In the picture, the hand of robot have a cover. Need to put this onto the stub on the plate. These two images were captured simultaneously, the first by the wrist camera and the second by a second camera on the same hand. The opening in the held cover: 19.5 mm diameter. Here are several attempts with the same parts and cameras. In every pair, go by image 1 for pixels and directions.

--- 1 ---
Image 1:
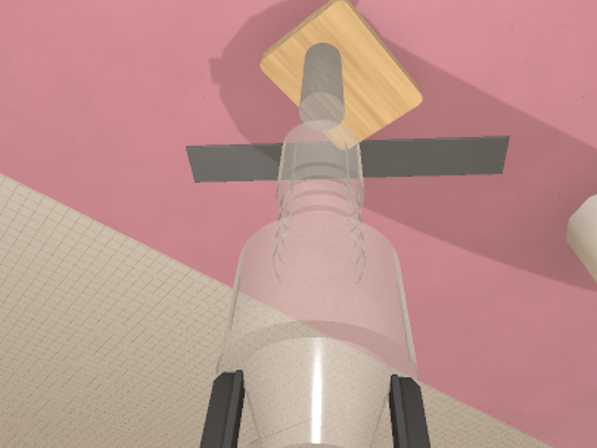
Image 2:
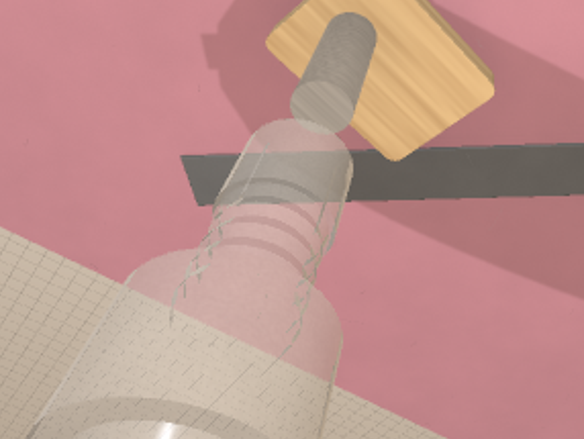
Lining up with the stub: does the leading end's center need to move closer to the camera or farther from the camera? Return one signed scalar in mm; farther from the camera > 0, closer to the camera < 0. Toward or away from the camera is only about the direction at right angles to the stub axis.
0.0
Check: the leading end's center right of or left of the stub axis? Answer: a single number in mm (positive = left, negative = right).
0.0
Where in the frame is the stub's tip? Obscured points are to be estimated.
(321, 112)

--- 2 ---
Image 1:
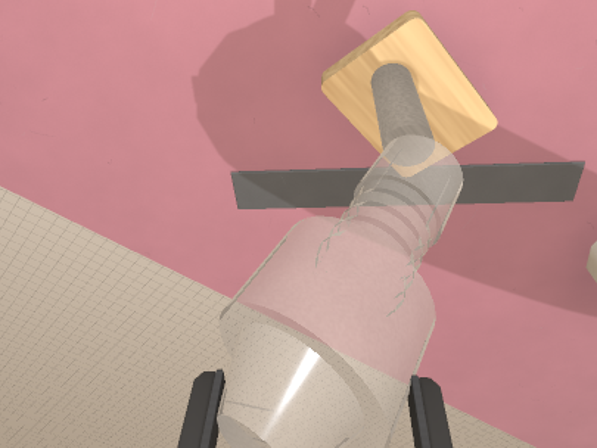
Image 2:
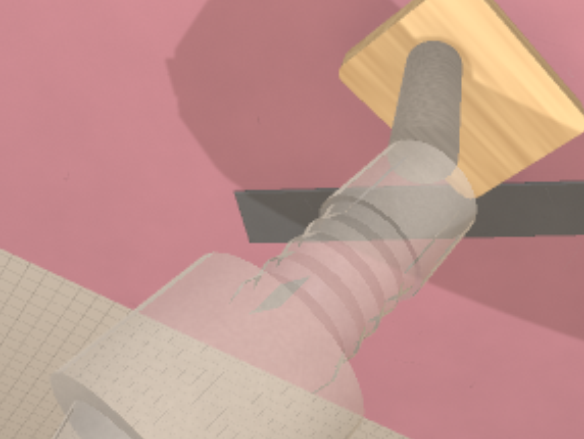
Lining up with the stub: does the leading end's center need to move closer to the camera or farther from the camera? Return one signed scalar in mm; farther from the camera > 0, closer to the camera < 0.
-0.7
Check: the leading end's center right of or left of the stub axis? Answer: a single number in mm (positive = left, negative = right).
-2.0
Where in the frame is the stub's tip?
(408, 146)

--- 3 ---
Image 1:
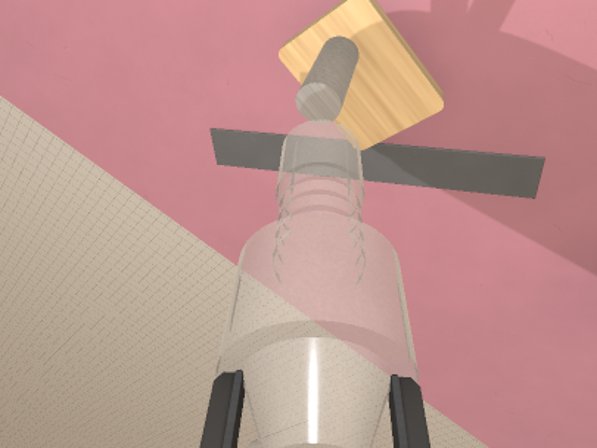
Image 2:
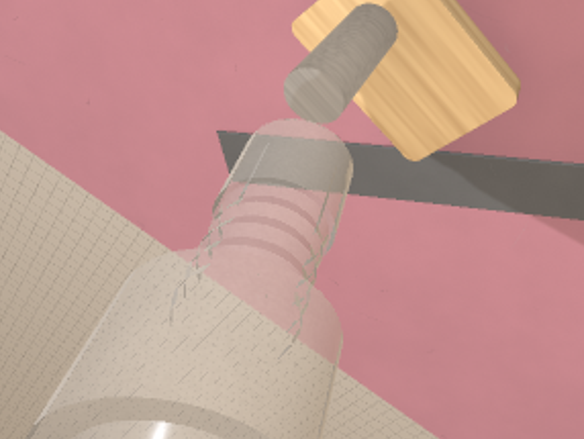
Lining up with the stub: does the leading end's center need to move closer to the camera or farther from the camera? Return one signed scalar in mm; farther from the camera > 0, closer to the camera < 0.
-3.3
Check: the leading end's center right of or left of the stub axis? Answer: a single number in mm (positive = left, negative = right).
-7.8
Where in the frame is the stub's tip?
(318, 103)

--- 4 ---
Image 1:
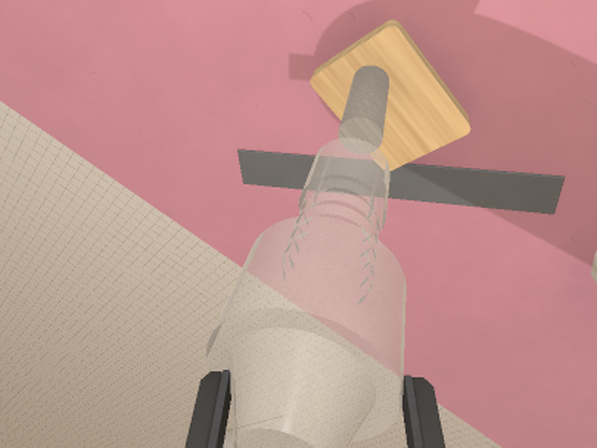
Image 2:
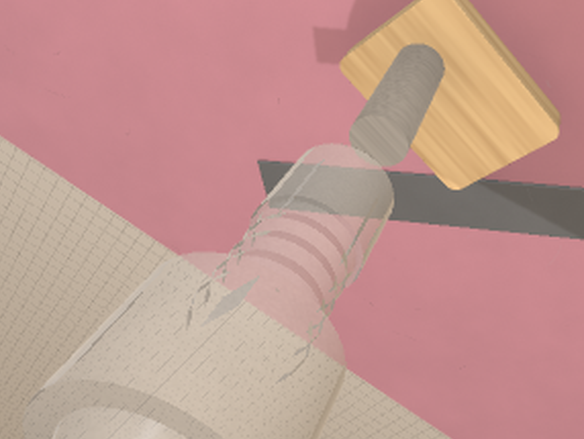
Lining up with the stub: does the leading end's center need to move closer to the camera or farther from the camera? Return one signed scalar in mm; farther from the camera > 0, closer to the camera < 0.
3.9
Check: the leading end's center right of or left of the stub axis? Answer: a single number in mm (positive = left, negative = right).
0.7
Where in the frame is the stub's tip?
(360, 136)

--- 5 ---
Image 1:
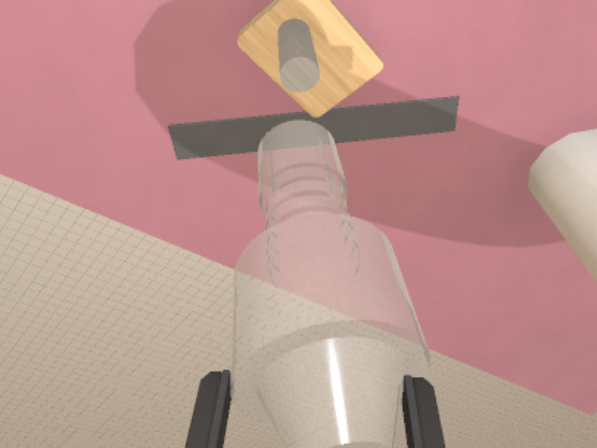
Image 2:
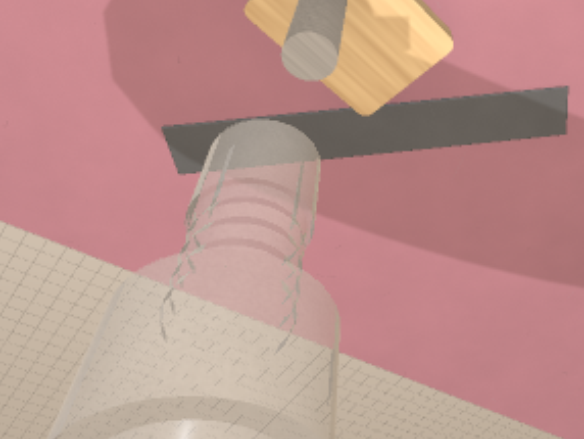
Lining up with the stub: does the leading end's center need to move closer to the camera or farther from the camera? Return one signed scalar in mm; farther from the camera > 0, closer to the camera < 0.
-0.5
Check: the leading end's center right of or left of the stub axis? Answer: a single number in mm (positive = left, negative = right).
5.0
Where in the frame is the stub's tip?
(299, 75)
